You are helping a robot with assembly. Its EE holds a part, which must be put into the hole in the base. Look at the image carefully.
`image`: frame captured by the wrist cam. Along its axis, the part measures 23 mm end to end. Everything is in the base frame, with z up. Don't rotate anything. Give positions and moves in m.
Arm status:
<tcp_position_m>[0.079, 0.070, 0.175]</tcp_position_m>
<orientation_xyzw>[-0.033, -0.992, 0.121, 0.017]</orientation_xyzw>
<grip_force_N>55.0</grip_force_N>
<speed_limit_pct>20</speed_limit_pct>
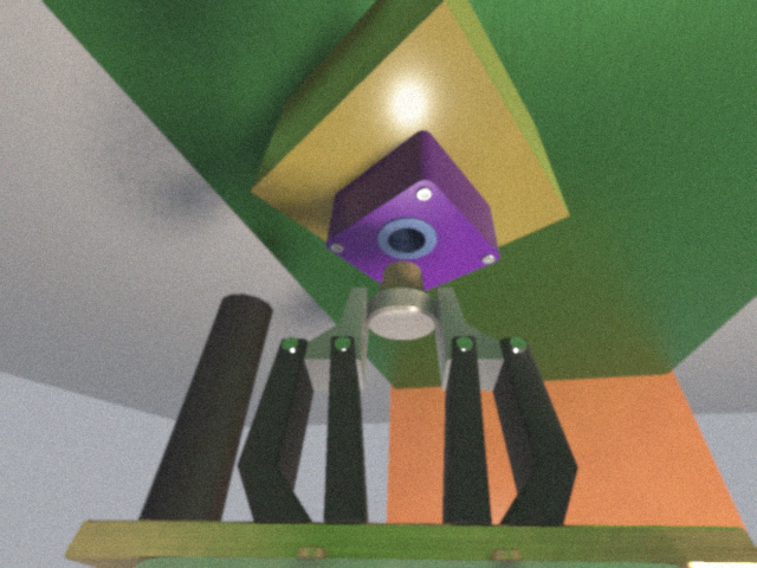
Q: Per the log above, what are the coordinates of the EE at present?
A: [0.079, 0.070, 0.175]
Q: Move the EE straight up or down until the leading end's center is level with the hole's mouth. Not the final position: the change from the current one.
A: [0.000, 0.000, -0.030]
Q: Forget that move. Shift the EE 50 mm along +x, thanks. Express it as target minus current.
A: [0.050, 0.000, 0.000]
